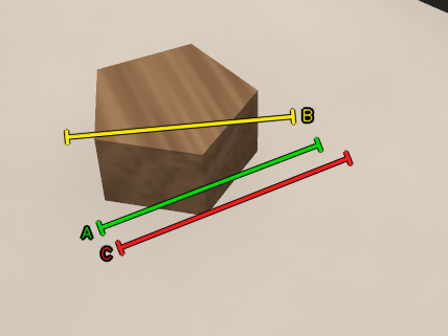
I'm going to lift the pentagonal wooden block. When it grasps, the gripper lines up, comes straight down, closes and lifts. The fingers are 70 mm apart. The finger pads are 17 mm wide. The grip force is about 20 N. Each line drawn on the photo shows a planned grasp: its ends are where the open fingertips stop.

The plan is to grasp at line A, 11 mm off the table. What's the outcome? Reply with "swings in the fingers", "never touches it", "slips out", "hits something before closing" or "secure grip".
slips out
